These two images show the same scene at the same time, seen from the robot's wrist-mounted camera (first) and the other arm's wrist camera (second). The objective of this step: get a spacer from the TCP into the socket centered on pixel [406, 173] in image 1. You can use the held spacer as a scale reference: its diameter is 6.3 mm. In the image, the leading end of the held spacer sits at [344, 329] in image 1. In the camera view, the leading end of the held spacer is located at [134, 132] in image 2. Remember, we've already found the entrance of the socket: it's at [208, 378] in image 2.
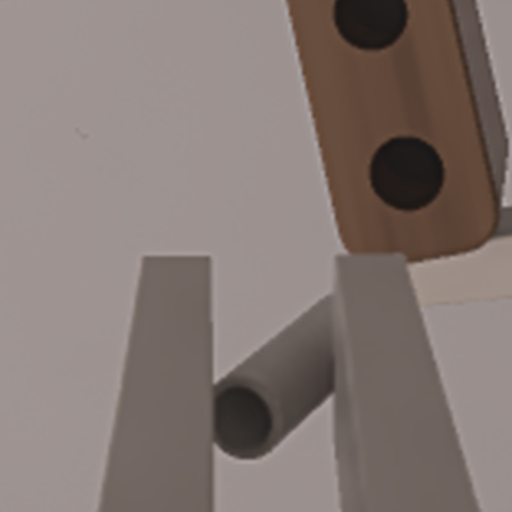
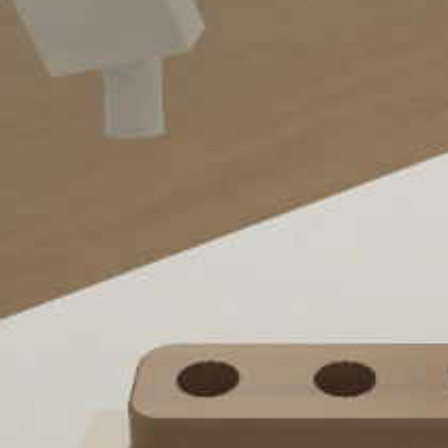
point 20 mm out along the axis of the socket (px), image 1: [392, 210]
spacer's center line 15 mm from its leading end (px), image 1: [283, 382]
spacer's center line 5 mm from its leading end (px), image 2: [133, 88]
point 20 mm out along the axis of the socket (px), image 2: [201, 224]
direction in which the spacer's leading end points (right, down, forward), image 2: [0.01, 0.99, 0.14]
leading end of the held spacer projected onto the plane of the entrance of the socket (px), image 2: [148, 353]
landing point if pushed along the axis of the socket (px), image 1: [372, 260]

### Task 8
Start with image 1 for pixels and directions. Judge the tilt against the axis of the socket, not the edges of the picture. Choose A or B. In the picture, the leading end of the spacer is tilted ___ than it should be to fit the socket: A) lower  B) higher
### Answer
B

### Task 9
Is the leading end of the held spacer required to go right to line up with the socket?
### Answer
yes

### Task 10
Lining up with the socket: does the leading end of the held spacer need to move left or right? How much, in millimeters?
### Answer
right, 3.4 mm

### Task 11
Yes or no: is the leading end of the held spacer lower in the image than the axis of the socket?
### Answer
yes

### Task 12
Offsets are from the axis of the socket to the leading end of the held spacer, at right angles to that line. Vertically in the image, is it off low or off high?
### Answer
Low

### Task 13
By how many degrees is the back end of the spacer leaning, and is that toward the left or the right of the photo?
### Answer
13.3°, toward the left.

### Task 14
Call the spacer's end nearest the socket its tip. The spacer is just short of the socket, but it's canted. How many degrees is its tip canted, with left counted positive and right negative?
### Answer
-13.3°
